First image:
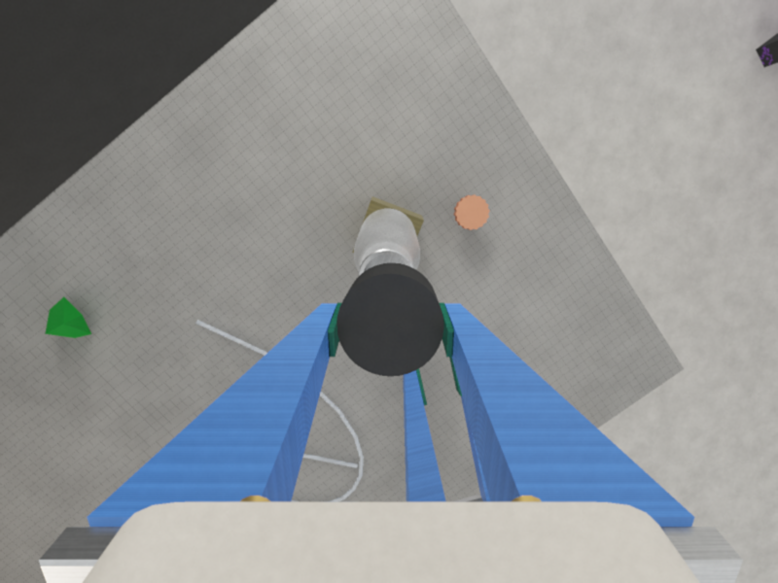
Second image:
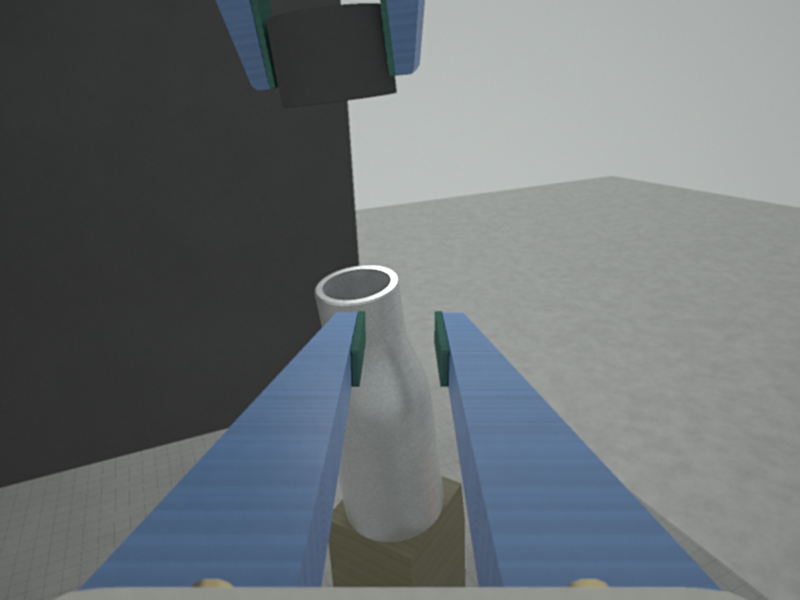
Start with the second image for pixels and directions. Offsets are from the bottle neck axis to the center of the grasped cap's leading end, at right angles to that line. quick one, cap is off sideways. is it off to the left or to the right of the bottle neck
to the right

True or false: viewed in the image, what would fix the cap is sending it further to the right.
False

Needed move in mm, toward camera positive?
4.6 mm

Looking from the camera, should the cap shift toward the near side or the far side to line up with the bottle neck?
Near side

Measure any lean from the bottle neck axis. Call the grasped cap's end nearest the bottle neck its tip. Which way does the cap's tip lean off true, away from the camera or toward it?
Toward

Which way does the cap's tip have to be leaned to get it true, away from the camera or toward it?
Away
